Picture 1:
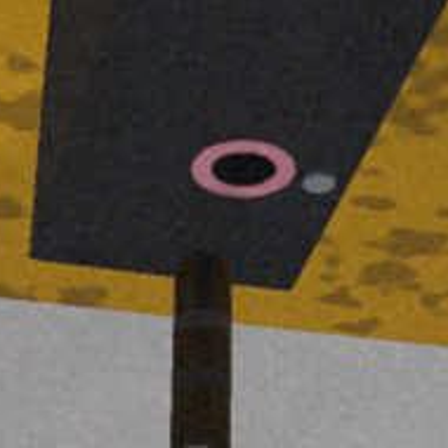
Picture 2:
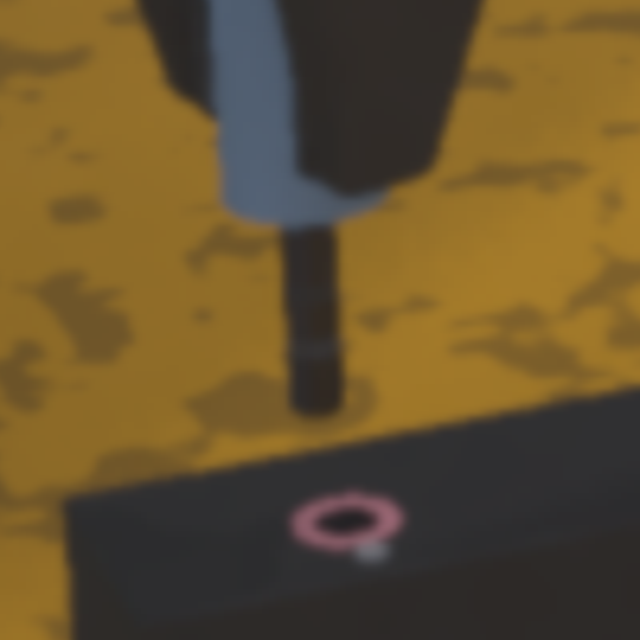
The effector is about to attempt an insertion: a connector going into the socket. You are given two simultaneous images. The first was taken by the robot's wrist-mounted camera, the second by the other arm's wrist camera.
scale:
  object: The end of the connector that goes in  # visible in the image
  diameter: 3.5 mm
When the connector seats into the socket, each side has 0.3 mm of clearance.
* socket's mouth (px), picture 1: (243,168)
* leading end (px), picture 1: (203,260)
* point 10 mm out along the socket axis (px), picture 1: (243,315)
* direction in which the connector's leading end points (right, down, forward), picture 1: [-0.01, -0.73, 0.69]
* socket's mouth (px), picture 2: (346,522)
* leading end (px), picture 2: (317,411)
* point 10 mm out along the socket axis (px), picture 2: (338,366)
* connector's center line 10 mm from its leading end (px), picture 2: (309,255)
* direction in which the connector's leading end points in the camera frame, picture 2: [0.03, 0.98, 0.21]
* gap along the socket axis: 6.3 mm
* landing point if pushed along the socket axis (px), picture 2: (322,508)
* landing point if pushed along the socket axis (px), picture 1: (204,170)
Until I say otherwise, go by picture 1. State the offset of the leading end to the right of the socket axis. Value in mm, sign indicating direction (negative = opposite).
-2.4
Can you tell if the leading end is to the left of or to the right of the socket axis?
left
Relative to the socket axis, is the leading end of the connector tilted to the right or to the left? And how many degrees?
0°
